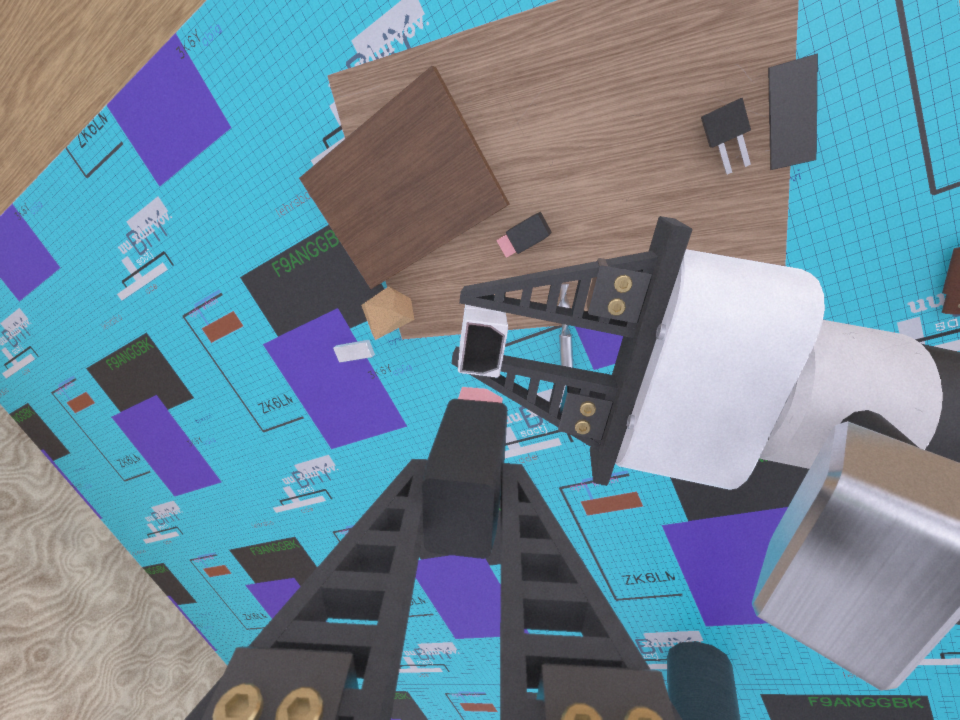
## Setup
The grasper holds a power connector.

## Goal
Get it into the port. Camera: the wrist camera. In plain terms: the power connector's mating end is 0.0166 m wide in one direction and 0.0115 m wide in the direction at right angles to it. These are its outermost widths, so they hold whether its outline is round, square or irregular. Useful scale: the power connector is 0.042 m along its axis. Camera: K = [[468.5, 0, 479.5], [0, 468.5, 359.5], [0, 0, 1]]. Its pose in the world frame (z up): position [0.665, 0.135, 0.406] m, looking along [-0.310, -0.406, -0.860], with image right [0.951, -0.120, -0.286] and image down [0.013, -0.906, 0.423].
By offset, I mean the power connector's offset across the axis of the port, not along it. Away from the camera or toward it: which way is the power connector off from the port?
away
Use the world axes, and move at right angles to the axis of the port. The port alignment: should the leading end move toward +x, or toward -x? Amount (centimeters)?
+x, 0.16 cm
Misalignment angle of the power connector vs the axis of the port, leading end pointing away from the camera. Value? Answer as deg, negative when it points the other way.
1
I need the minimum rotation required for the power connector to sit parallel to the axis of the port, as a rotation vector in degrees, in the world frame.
[2, 7, 0]
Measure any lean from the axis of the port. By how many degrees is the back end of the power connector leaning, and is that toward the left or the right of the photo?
8°, toward the left.
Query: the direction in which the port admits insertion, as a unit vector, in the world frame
[-0.30, 0.02, -0.95]
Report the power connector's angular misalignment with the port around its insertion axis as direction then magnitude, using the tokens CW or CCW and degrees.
CCW 7
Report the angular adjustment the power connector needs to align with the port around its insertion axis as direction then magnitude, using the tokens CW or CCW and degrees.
CW 7
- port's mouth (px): [482, 349]
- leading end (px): [481, 413]
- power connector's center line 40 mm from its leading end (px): [459, 512]
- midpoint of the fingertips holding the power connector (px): [466, 472]
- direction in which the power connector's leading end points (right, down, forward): [0.12, -0.41, 0.90]
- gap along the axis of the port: 2.93 cm
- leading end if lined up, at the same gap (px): [484, 392]
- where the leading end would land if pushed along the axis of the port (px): [480, 368]
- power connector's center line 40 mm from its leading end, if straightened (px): [484, 516]
